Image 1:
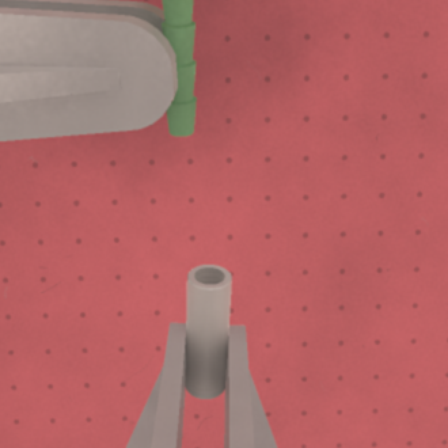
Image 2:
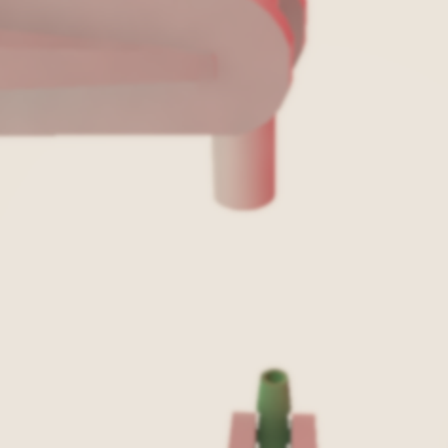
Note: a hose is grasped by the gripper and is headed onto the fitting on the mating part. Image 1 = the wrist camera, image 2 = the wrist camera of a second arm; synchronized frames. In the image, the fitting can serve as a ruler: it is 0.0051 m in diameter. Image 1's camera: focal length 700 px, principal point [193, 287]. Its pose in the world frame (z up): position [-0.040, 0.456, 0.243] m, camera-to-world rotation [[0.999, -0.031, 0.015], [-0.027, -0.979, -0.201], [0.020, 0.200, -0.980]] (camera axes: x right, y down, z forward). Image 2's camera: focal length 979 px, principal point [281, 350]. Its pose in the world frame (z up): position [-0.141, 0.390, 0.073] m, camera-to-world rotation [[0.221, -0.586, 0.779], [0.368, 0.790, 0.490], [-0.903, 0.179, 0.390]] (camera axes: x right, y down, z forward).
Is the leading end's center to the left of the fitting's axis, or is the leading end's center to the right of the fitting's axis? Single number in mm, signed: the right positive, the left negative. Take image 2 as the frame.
-4
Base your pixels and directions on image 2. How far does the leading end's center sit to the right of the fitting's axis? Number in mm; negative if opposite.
-4
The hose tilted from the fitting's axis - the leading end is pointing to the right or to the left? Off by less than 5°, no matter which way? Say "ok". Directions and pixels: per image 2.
ok
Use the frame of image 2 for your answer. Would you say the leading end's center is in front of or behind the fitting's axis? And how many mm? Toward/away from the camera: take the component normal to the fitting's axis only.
behind, 5 mm
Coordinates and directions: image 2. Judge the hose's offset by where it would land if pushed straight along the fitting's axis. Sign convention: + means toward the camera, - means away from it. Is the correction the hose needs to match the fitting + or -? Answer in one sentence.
The correction is +.
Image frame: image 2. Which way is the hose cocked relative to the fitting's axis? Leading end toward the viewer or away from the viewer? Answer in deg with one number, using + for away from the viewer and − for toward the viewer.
2.1
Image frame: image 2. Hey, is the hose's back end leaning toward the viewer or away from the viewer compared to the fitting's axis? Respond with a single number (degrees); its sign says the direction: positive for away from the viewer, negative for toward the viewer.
-2.1
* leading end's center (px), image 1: [209, 275]
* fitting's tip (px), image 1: [181, 131]
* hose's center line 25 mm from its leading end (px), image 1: [205, 381]
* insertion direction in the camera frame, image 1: [-0.02, -0.82, -0.57]
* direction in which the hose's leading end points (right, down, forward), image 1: [0.02, -0.82, -0.57]
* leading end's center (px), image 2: [244, 196]
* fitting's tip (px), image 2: [274, 377]
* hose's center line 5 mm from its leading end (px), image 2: [243, 160]
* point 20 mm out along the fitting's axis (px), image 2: [276, 251]
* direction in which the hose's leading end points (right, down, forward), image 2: [-0.01, 0.77, 0.63]
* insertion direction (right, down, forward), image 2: [-0.02, 0.80, 0.60]
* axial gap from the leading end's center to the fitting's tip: 25 mm
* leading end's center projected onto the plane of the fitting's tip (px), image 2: [244, 353]
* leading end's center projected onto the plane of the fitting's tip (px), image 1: [209, 144]
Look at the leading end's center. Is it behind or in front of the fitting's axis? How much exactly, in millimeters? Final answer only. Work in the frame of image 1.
in front, 5 mm
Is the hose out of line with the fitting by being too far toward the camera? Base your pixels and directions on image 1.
Yes
